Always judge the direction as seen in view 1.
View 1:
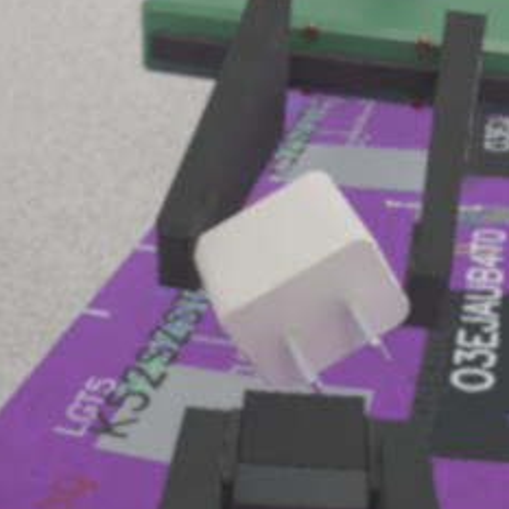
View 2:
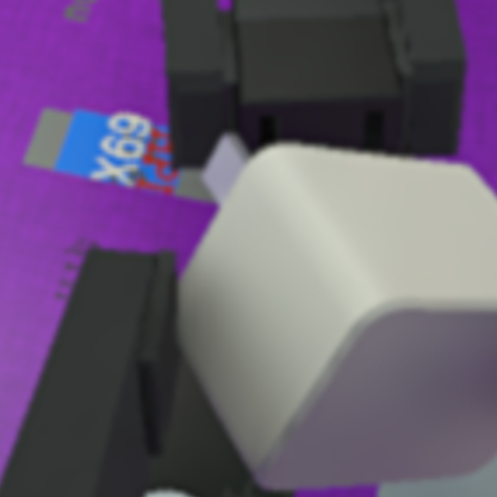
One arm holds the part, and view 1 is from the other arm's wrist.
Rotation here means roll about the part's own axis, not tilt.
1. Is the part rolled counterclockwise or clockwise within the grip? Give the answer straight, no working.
Counterclockwise
